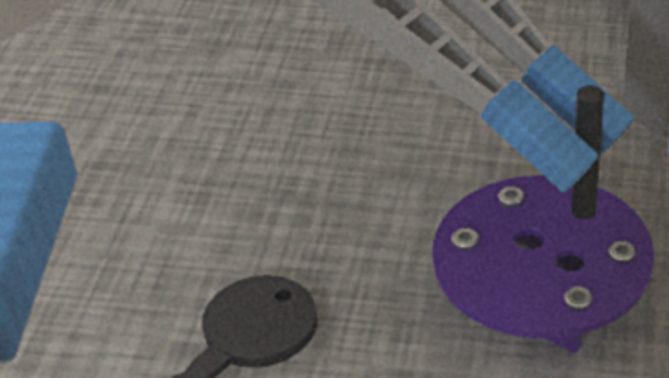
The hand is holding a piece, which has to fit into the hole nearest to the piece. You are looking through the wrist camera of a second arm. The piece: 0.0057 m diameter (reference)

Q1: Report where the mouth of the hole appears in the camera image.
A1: (570,259)
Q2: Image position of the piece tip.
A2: (583,213)
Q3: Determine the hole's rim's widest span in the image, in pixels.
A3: 30 px
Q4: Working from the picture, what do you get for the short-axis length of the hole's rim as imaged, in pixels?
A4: 21 px
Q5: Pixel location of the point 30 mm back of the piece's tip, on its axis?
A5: (589,108)
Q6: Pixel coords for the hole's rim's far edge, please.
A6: (571,248)
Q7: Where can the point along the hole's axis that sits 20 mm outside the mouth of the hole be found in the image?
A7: (574,195)
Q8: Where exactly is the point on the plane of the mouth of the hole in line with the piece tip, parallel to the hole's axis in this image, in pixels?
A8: (580,264)
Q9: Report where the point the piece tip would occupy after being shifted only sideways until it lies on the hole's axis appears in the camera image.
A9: (573,208)
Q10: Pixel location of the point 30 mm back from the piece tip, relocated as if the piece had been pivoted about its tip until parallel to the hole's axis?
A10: (590,108)
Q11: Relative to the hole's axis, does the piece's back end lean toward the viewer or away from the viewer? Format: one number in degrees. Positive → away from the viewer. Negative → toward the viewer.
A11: -0.3
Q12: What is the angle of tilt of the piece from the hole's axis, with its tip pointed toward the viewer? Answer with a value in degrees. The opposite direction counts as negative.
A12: -0.3
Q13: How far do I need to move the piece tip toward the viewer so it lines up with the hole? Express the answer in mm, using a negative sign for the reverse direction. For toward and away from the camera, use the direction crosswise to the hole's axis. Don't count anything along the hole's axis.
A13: -1.5
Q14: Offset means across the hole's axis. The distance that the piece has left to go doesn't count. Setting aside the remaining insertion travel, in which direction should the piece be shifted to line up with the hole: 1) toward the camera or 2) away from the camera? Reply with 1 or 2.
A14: 2
